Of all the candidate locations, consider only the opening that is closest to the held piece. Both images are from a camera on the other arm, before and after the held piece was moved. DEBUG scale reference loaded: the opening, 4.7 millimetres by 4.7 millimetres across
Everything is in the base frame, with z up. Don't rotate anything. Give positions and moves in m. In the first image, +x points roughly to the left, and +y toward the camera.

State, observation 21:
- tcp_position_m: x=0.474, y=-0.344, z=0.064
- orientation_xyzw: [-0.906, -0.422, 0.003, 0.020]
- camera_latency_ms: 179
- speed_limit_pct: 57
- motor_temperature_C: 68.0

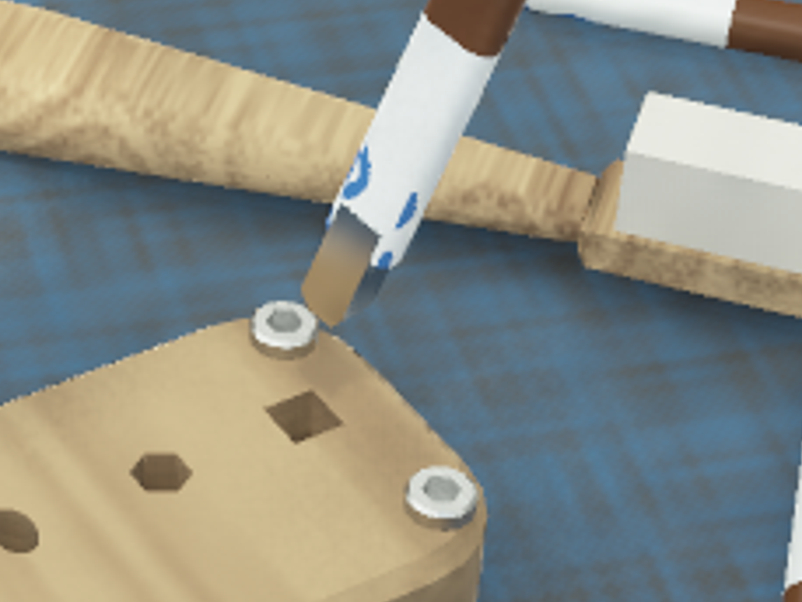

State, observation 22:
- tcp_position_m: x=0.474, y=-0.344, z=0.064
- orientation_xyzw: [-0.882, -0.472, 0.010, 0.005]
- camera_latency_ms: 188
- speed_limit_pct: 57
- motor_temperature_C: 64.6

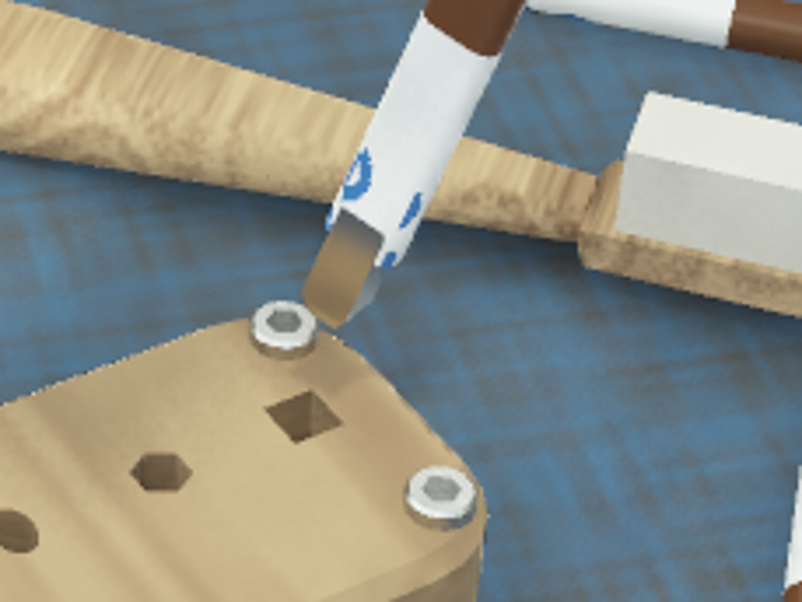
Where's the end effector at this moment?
x=0.474, y=-0.344, z=0.064
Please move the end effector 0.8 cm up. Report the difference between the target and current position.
x=0.000, y=0.000, z=0.008
